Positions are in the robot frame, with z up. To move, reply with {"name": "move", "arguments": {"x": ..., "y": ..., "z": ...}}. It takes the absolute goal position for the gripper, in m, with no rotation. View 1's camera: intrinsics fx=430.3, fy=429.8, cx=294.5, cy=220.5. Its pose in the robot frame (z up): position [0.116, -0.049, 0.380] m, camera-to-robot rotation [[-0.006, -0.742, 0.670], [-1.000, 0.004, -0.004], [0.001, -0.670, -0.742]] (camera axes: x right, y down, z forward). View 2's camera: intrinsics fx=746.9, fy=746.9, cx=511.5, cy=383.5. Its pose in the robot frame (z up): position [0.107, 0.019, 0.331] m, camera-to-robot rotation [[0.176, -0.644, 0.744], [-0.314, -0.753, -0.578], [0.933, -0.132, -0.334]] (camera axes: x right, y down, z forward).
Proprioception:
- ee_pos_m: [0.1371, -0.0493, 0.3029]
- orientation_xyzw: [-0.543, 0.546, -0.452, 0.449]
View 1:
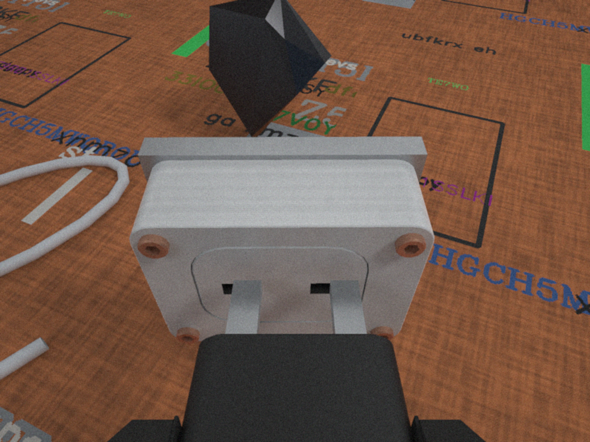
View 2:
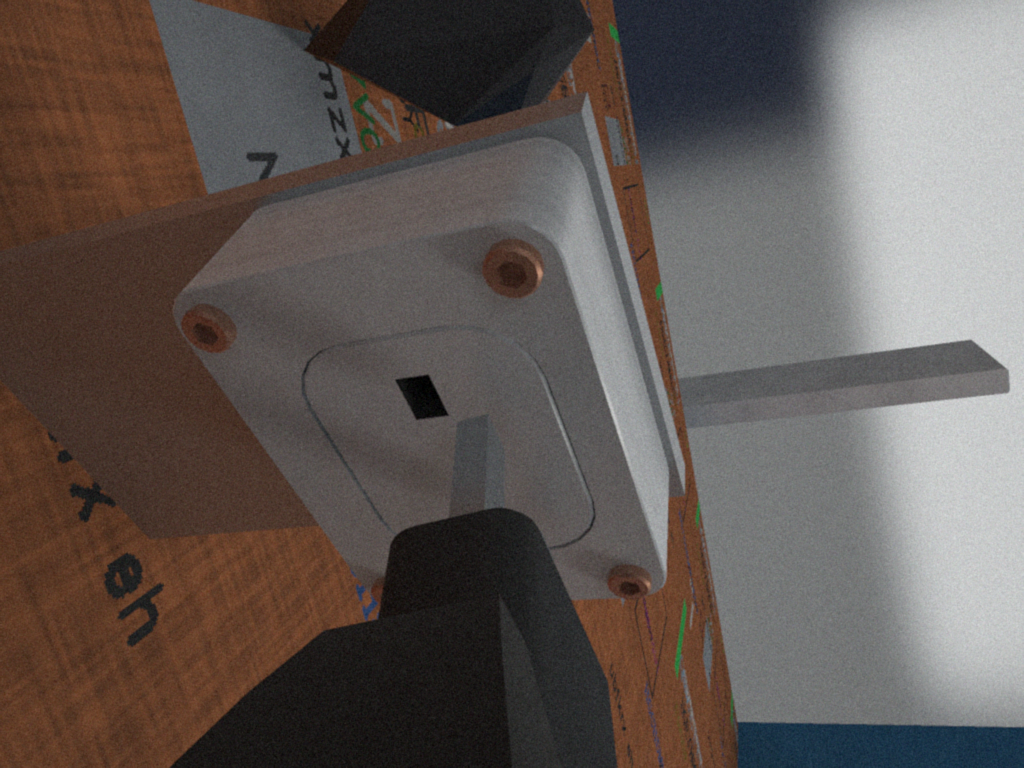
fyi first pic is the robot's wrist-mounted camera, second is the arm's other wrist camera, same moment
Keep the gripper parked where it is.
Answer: {"name": "move", "arguments": {"x": 0.1371, "y": -0.0493, "z": 0.3029}}
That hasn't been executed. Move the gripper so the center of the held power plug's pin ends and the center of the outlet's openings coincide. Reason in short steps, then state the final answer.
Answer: Now at [0.1371, -0.0493, 0.3029]
Move by [0.0041, 0.0038, -0.0079]
x: 0.1371 + 0.0041 = 0.1412
y: -0.0493 + 0.0038 = -0.0455
z: 0.3029 - 0.0079 = 0.2950
Final answer: {"name": "move", "arguments": {"x": 0.1412, "y": -0.0455, "z": 0.2950}}
